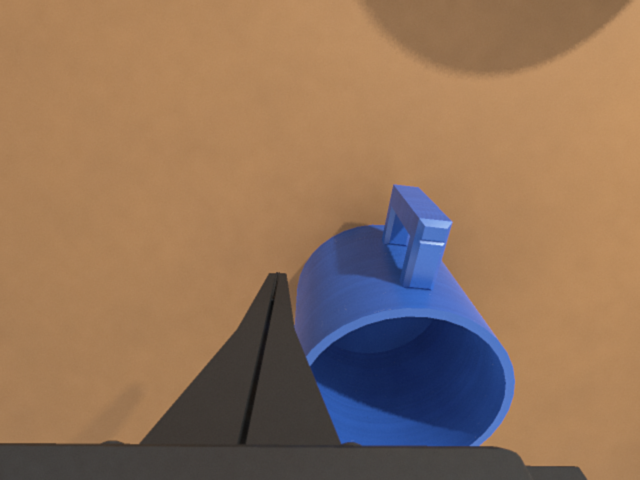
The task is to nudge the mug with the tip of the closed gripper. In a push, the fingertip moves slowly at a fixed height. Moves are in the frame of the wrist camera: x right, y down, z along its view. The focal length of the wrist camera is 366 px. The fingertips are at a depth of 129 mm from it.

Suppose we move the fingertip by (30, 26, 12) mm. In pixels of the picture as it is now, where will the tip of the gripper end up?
(358, 343)

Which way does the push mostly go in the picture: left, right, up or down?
right

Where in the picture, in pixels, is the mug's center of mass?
(383, 319)

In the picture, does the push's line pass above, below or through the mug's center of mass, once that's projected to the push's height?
Through it

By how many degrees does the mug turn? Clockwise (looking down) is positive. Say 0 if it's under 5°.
0

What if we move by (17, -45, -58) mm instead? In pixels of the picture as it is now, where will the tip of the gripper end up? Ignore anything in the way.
(331, 80)

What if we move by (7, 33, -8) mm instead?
(297, 382)

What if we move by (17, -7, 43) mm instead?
(325, 255)

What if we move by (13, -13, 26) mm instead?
(315, 243)

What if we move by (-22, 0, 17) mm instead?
(226, 275)

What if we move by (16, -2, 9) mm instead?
(323, 273)

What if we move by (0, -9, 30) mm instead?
(285, 251)

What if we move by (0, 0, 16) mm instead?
(282, 276)
